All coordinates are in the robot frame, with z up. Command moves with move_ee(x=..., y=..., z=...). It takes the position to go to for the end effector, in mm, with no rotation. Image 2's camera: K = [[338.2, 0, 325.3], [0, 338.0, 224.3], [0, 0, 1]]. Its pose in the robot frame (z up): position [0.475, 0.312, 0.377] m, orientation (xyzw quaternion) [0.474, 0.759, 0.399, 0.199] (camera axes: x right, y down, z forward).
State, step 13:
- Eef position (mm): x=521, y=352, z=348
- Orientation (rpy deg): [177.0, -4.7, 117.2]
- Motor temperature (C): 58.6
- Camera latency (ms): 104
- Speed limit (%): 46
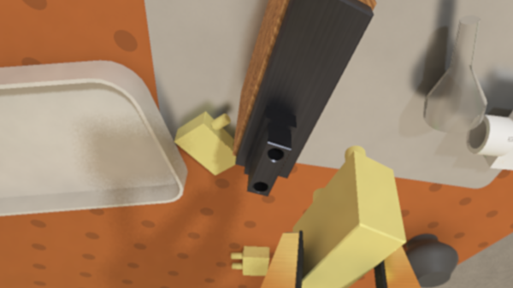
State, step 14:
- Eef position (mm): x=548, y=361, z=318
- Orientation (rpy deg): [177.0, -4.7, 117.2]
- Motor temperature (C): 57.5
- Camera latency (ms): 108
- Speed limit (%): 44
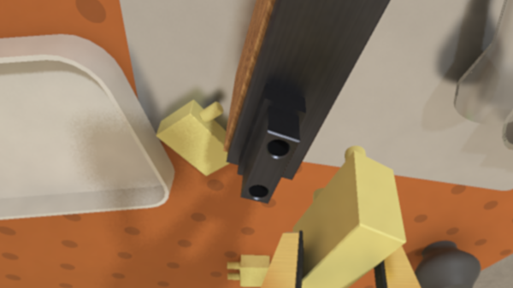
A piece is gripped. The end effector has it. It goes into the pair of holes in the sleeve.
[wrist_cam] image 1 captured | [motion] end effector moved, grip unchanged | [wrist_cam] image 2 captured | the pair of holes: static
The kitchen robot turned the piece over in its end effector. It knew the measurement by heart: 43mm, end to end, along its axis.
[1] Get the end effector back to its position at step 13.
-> move_ee(x=521, y=352, z=348)

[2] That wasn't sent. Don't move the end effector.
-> move_ee(x=548, y=361, z=318)

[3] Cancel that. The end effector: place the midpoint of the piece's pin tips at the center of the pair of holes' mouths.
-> move_ee(x=558, y=337, z=317)

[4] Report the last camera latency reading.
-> 108 ms
